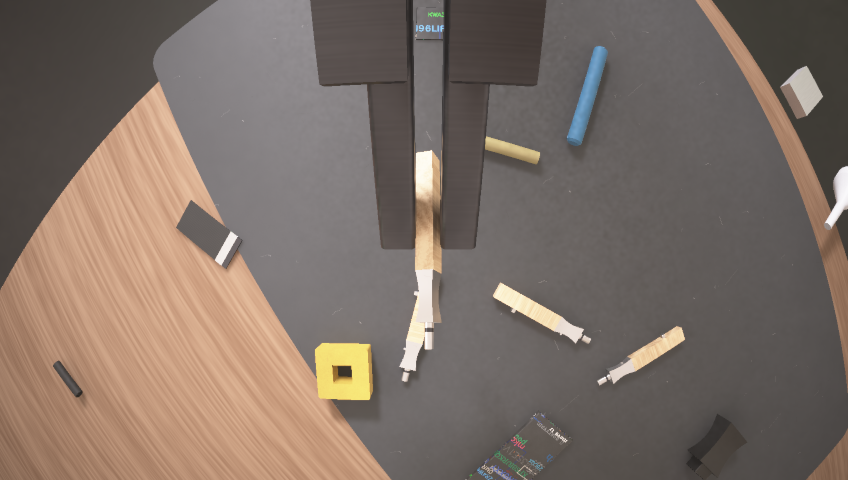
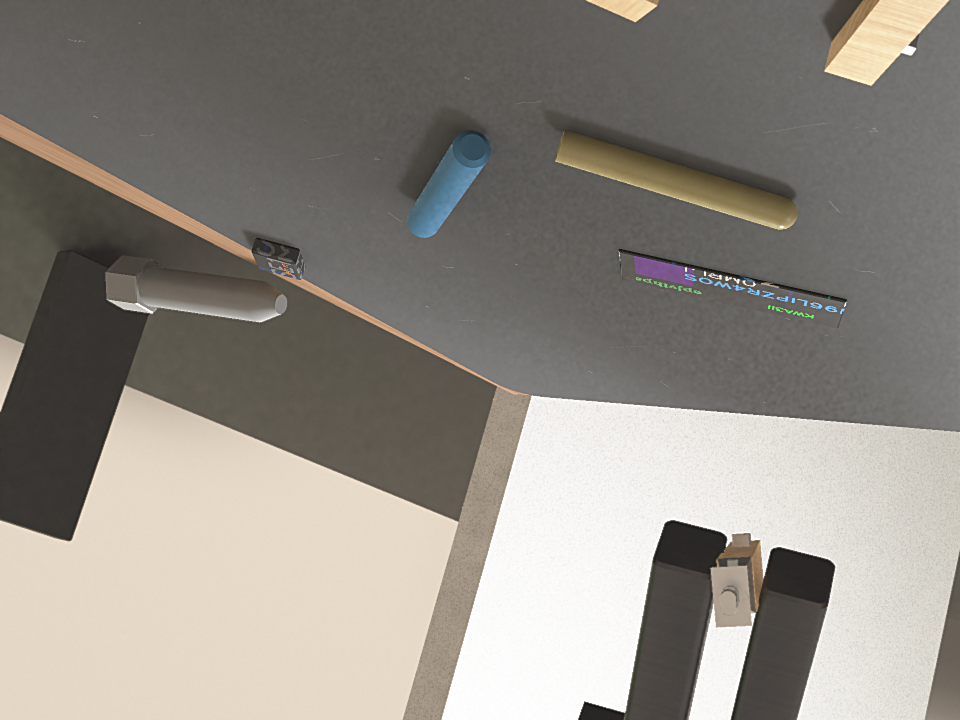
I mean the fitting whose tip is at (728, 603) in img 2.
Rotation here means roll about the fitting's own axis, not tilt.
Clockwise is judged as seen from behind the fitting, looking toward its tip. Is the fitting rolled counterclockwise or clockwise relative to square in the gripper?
clockwise
